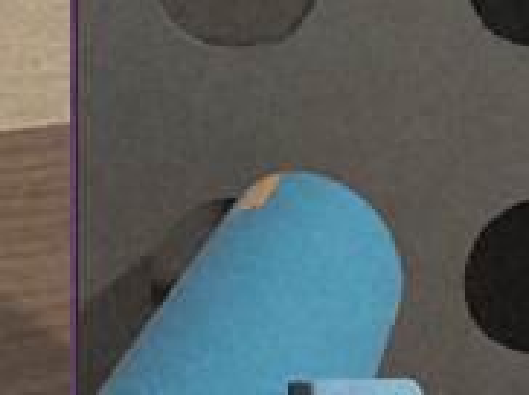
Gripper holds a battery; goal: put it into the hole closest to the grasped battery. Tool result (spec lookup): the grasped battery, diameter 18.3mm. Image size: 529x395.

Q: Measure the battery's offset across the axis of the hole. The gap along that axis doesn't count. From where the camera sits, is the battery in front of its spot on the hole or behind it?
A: in front

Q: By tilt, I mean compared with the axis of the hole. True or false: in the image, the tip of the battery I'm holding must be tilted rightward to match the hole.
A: False

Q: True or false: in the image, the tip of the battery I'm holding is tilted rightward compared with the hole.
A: True

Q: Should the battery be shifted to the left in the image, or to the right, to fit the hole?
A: It should be shifted to the left.
